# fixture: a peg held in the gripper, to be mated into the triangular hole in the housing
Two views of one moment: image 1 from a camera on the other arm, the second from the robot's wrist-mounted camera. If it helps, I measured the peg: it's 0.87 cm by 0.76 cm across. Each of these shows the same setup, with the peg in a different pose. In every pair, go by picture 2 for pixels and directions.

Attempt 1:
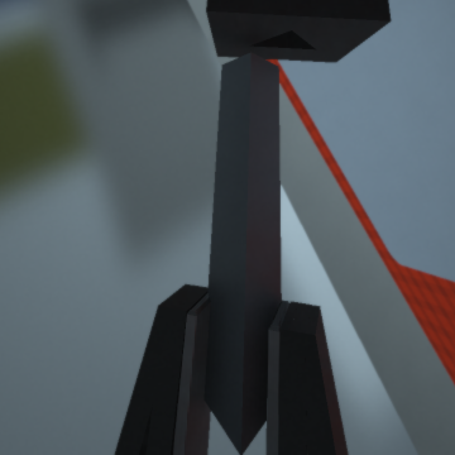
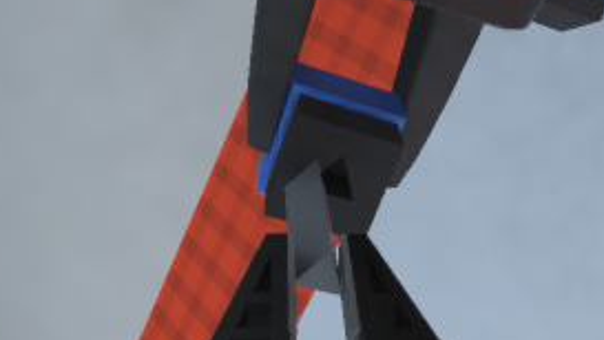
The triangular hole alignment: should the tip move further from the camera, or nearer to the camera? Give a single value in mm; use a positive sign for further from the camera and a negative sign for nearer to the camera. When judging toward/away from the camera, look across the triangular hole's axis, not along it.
1.9

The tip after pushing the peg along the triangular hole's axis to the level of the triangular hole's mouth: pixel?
(309, 174)

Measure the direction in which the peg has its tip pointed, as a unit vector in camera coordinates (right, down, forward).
[-0.14, -0.45, 0.88]

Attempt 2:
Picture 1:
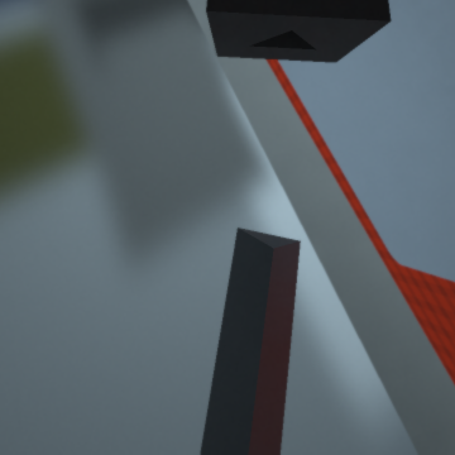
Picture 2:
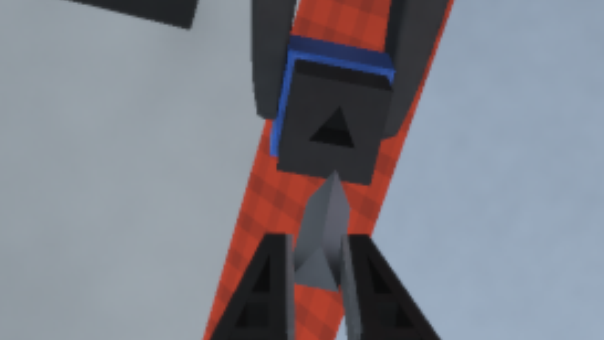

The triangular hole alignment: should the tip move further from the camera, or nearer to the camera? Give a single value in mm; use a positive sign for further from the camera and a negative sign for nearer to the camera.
-2.9

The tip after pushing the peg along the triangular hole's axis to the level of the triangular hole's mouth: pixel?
(325, 145)

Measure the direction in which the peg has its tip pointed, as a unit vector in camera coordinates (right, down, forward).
[0.01, -0.37, 0.93]

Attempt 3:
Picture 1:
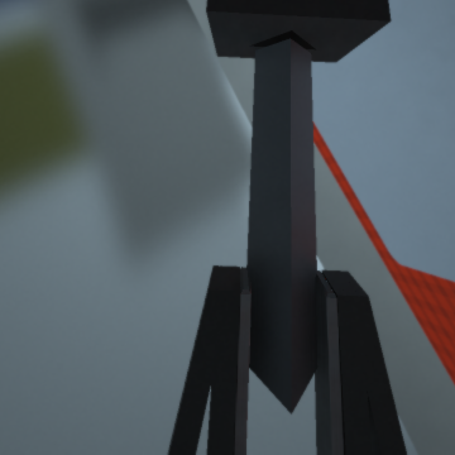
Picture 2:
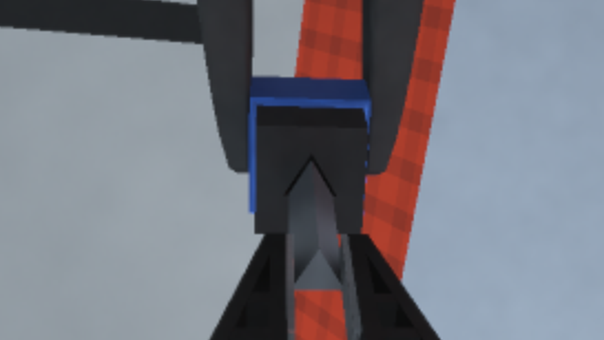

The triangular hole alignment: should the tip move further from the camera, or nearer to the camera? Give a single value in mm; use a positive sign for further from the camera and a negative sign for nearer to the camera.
0.0

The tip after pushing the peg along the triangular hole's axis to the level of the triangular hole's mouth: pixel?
(310, 182)

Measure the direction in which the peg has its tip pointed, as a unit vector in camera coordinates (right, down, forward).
[-0.12, -0.44, 0.89]

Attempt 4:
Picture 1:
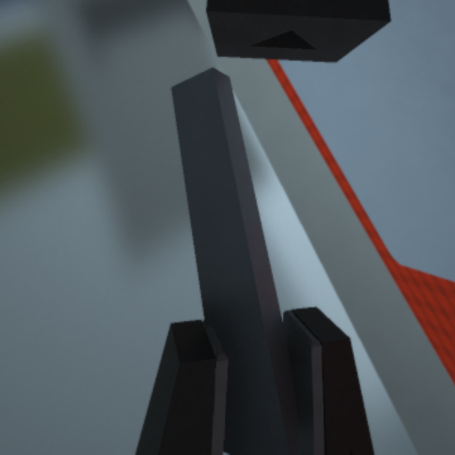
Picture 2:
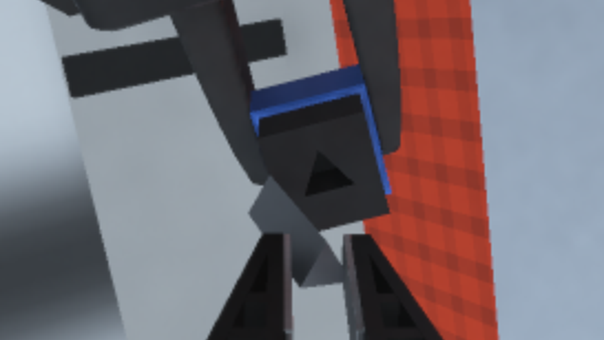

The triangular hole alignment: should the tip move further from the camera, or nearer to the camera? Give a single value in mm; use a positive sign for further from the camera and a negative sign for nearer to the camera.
-1.6

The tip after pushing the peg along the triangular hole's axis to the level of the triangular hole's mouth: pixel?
(270, 186)

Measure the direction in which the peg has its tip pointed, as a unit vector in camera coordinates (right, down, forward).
[-0.38, -0.32, 0.87]

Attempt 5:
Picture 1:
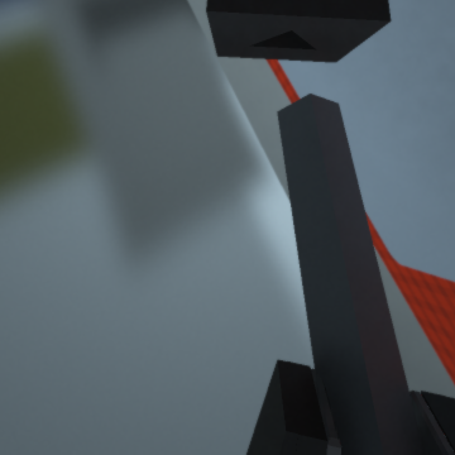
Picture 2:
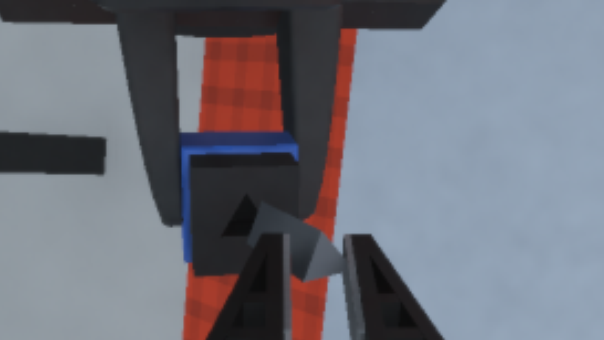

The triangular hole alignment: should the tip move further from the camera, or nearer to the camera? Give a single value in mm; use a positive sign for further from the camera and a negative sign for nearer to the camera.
0.8

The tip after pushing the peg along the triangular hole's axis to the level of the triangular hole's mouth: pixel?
(260, 212)

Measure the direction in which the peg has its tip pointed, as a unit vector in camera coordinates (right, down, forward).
[-0.40, -0.13, 0.91]
